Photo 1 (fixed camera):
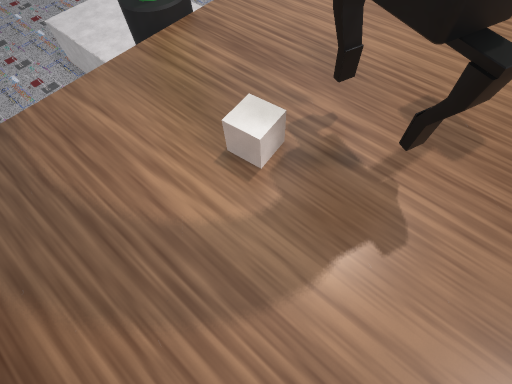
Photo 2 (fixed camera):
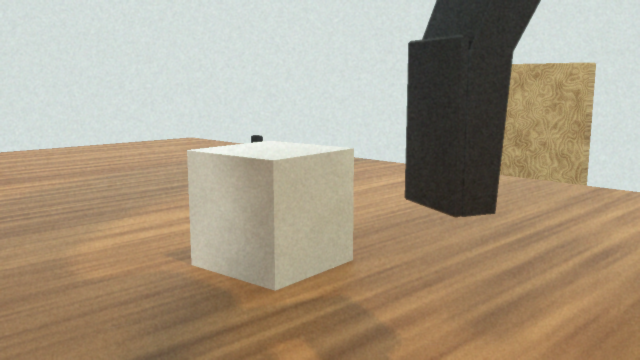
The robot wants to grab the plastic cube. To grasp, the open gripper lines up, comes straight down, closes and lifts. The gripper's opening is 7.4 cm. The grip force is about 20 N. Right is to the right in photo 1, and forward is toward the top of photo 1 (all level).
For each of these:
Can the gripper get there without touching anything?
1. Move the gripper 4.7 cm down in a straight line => No.
